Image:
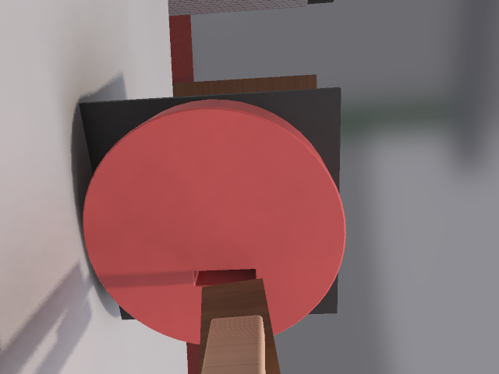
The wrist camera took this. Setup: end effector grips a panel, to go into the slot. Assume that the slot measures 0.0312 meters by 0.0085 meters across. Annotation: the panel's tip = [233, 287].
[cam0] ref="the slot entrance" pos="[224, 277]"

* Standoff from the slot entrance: 9.3 mm
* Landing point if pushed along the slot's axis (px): [234, 277]
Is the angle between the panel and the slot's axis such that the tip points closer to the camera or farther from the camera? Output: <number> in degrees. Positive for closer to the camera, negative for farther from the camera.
4.3
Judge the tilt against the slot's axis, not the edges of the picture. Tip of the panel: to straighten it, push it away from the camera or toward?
Away
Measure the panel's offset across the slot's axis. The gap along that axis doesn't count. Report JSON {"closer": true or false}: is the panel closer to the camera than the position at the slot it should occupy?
{"closer": true}
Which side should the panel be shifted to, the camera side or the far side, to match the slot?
The far side, 1.0 mm.
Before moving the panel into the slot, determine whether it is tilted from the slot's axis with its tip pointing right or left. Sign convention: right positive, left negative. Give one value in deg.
-7.2
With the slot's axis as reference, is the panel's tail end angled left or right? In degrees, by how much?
Right, 7.2°
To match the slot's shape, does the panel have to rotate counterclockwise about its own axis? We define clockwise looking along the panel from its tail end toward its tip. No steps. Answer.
No
